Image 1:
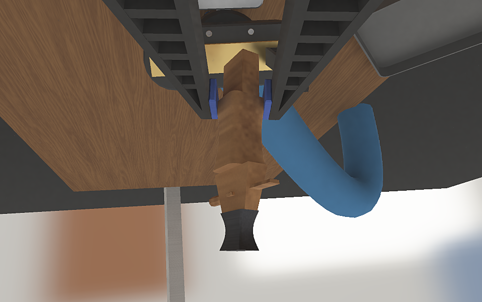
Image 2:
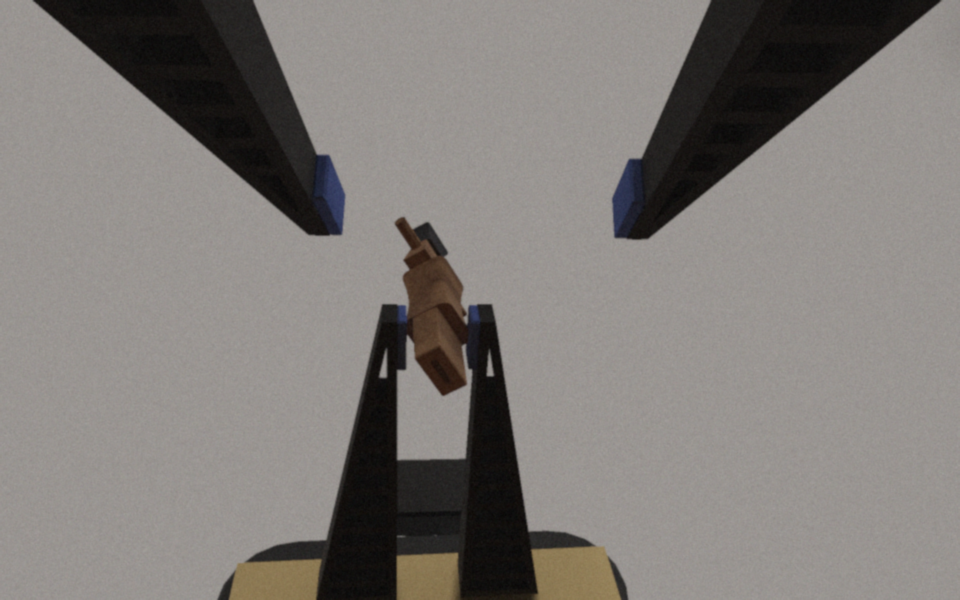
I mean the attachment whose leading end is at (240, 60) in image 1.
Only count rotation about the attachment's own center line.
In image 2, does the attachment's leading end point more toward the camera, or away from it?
toward
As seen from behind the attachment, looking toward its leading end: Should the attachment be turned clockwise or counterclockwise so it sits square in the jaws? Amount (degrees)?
31.0° counterclockwise
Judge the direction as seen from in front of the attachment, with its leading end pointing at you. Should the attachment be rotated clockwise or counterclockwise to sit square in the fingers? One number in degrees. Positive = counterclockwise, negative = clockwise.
-31.0
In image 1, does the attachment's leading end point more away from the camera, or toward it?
away
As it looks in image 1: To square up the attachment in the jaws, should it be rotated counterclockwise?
yes
